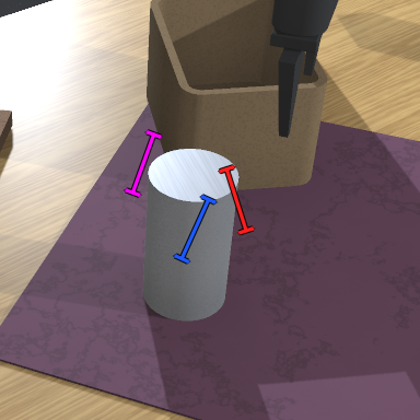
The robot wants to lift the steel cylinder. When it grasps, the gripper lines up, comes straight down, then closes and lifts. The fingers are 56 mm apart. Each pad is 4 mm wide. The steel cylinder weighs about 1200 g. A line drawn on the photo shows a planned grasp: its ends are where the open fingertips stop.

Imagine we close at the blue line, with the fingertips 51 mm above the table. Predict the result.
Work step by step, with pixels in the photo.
Open fingertips: [181, 258] and [208, 199]
Way in: clear.
The fingers overlap it by 35 mm from their tips.
Width at the pads: 48 mm
Once gripped, the pads press on it about 5° from head-on.
Weight: about 1200 g
Center of mass: [188, 236], 4 mm horizontally from the middle of where it's gripped
The pads can hold that.
Answer: It's held firmly, and lifts cleanly.
